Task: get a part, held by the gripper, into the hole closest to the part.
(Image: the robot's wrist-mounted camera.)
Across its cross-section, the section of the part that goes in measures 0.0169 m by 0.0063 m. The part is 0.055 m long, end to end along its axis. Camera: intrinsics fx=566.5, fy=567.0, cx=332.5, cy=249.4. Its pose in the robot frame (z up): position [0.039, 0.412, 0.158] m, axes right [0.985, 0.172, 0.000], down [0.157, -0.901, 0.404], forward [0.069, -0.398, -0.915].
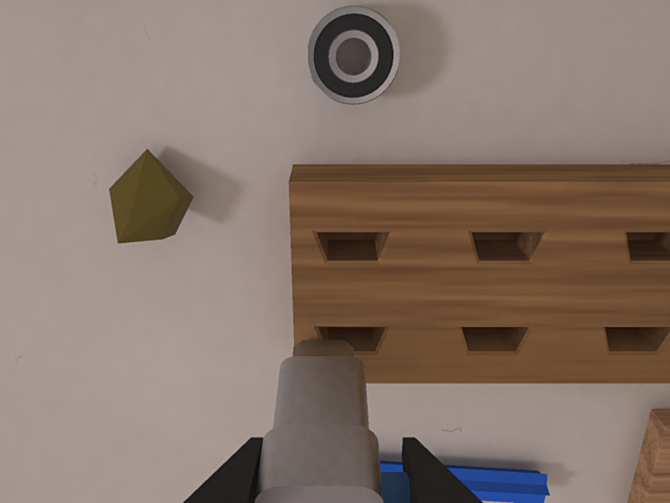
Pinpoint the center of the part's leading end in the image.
(323, 346)

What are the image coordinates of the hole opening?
(351, 340)

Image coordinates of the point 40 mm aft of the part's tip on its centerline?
(320, 461)

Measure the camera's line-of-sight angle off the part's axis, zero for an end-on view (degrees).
40.9°

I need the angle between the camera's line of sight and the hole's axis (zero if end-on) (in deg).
33.0°

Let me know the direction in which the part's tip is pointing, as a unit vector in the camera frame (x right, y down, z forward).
[0.00, -0.52, 0.85]

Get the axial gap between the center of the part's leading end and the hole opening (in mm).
1.3 mm

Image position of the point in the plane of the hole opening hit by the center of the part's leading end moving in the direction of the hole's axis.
(323, 343)

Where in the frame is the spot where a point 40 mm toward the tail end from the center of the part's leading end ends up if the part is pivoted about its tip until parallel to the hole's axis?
(320, 444)

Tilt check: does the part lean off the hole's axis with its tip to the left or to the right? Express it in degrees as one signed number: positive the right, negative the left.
0.2

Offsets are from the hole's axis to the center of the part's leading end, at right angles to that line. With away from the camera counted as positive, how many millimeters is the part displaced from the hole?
0.8 mm

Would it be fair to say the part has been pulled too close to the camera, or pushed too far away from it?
pushed

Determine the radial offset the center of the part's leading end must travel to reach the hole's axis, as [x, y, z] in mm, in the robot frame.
[7.9, 2.3, 0.0]

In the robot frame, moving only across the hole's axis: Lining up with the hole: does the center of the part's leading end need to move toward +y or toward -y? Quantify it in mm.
+y, 2.3 mm

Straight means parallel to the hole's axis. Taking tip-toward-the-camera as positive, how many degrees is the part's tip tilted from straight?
7.5 degrees

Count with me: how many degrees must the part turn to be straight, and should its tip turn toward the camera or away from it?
7.5 degrees, away from the camera.

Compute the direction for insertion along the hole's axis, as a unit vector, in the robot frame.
[0.00, 0.00, -1.00]

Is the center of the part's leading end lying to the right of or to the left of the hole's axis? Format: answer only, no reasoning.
Left

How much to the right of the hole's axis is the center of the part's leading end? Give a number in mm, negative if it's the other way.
-8.2
